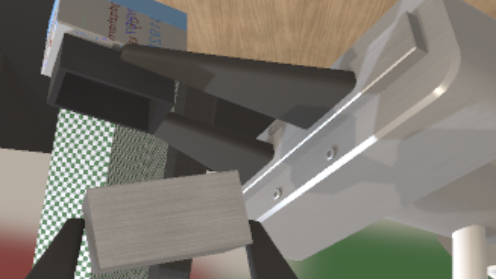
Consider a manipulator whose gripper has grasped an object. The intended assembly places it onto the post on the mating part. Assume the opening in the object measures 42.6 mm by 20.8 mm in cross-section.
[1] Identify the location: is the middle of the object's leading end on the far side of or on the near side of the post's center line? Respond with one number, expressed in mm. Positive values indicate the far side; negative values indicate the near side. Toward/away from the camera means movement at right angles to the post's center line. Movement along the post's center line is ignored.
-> -3.2
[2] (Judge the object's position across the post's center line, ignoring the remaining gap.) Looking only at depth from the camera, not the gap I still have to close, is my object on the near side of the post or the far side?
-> It's on the near side.
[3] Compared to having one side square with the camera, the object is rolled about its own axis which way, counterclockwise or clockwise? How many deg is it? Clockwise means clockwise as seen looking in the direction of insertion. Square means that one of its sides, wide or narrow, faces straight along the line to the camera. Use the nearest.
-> Clockwise, 15°
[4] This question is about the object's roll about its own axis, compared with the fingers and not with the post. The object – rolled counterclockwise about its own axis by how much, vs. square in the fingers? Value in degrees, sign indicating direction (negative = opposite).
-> -13
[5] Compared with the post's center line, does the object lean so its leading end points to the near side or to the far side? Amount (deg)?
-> Near side, 18°
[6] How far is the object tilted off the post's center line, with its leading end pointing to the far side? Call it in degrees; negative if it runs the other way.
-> -18
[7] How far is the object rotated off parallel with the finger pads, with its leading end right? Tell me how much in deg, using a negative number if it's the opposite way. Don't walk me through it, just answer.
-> -11
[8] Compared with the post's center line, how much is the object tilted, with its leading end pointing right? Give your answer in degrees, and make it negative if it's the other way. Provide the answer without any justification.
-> -13
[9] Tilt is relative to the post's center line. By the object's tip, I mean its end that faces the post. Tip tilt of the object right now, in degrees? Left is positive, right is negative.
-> +13°
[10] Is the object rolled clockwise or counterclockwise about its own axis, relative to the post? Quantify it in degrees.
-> Counterclockwise, 12°
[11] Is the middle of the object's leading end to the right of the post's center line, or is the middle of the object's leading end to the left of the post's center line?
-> Right
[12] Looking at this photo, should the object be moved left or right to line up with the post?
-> It should be moved left.
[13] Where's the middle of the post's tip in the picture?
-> [110, 104]
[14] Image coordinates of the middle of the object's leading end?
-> [156, 188]
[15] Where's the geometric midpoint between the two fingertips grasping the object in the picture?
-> [163, 223]
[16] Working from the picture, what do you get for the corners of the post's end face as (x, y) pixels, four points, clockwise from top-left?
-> [59, 66], [174, 103], [153, 135], [46, 104]
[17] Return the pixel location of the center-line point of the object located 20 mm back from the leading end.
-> [167, 250]
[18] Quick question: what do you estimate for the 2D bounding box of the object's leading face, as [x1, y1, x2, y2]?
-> [81, 169, 237, 206]
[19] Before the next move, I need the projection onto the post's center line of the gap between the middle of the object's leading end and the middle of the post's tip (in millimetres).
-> 36.1 mm
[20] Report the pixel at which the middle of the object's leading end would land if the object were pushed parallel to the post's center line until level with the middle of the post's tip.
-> [158, 101]
